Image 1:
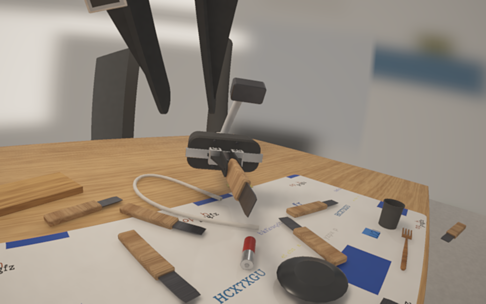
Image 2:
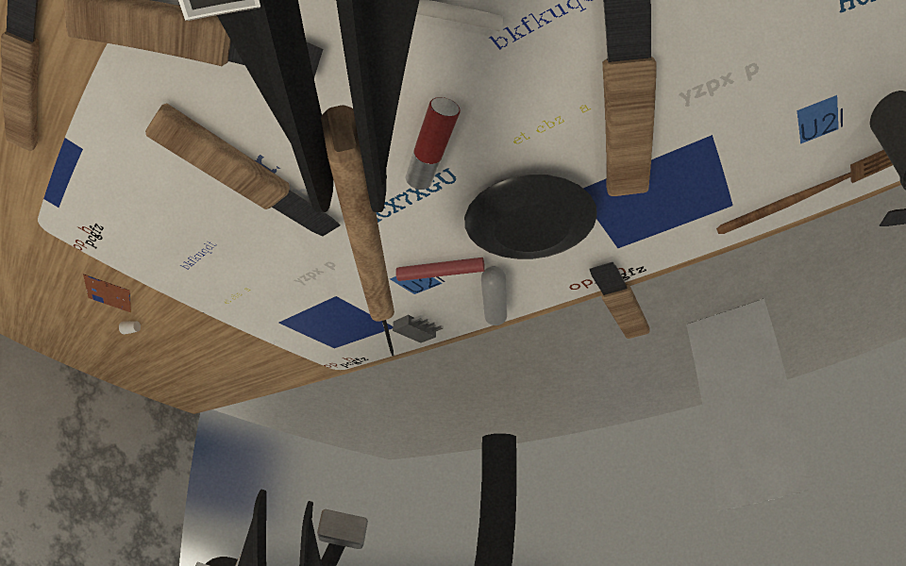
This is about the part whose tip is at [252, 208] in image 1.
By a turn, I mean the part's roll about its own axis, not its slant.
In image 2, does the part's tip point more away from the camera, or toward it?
Away

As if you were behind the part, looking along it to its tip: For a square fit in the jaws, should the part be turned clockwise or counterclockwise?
Clockwise
